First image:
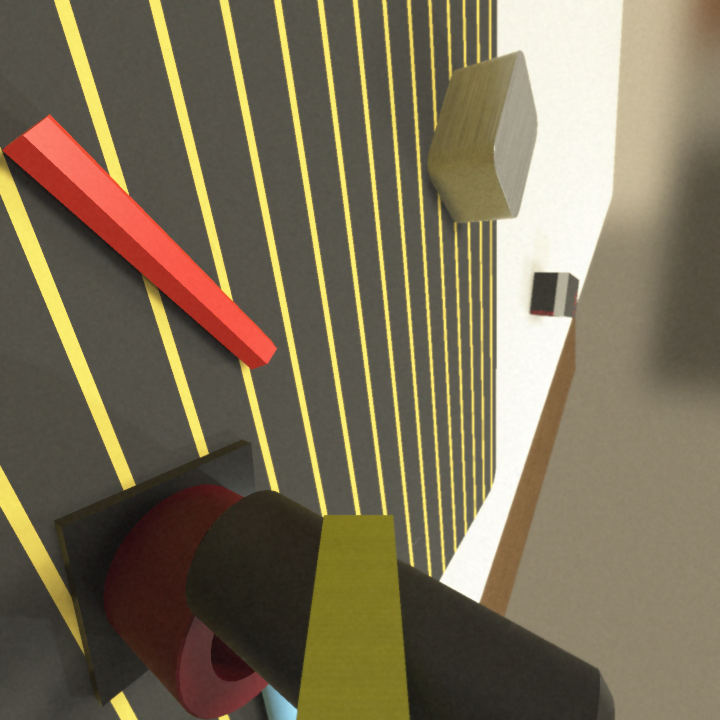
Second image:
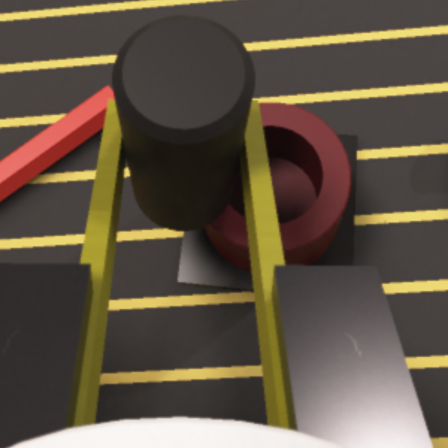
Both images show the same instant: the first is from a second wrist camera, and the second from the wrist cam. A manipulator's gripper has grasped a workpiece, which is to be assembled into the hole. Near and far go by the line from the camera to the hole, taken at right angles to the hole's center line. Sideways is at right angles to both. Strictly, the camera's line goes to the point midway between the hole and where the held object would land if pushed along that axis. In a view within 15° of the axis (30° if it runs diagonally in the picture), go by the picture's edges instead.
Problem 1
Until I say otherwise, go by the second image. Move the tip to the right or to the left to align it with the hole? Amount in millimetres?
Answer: 20 mm right
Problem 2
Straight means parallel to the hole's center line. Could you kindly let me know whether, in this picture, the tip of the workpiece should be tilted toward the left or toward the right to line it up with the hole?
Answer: The tip should be tilted toward the right.
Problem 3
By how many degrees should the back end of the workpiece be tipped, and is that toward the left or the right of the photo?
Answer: 6°, toward the left.
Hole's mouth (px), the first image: [262, 615]
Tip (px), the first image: [238, 547]
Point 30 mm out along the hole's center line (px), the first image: [390, 709]
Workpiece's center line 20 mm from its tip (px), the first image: [325, 609]
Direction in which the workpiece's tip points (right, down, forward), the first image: [-0.83, -0.21, 0.52]
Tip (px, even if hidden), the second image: [182, 184]
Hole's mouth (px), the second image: [270, 173]
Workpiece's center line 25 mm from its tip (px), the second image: [183, 144]
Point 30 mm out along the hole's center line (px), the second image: [271, 124]
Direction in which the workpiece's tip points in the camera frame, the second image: [0.00, 0.41, 0.91]
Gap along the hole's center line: 1 mm
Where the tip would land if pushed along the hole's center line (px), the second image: [183, 185]
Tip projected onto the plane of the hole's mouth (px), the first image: [234, 545]
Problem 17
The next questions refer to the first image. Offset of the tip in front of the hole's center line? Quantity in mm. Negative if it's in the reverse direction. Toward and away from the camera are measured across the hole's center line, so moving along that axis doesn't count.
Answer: 18
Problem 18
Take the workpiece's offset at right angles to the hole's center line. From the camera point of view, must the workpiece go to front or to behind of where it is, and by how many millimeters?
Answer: To behind, 18 mm
